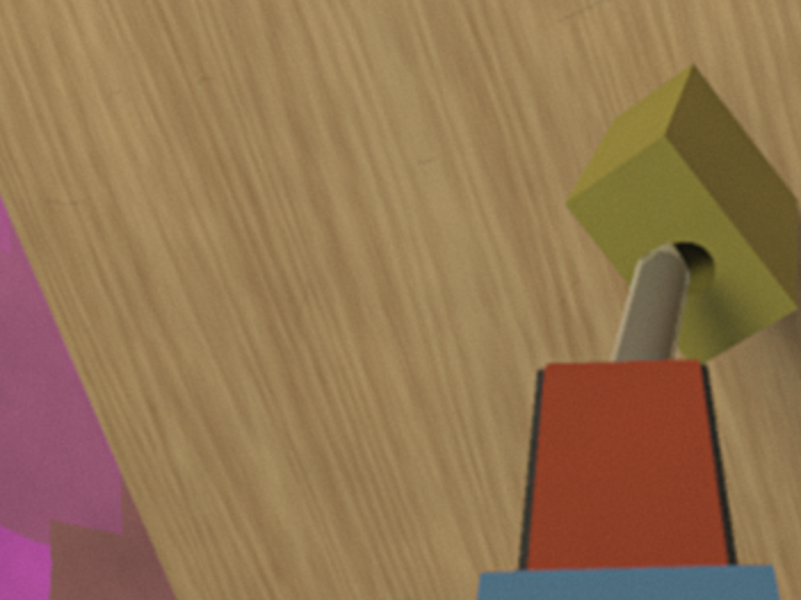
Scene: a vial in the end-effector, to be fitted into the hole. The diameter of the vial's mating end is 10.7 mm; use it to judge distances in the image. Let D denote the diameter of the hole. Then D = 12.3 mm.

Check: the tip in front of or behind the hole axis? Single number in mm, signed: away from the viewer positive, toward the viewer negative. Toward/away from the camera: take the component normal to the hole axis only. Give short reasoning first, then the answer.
Tip at (668, 249), hole at (687, 267)
Gap along the axis ≈ 7.5 mm
Pushed straight in, it lands at (672, 234)
Its miss has a component of 28.5 px toward the viewer
Scale that way ≈ 4.29 px/mm
Offset = 28.5 / 4.29 = 6.6 mm
Answer: -6.6
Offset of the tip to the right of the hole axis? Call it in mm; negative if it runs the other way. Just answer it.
-4.7
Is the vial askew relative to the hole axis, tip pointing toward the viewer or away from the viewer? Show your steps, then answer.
If it were straight, the vial would be seen about 25° from end-on
It's seen about 32° from end-on
Its tail end leans 32 - 25 = 7° away from the viewer, so its tip points toward the viewer
Answer: Toward
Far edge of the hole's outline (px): (680, 292)
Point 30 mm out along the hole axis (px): (670, 338)
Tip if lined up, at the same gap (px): (683, 283)
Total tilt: 7°
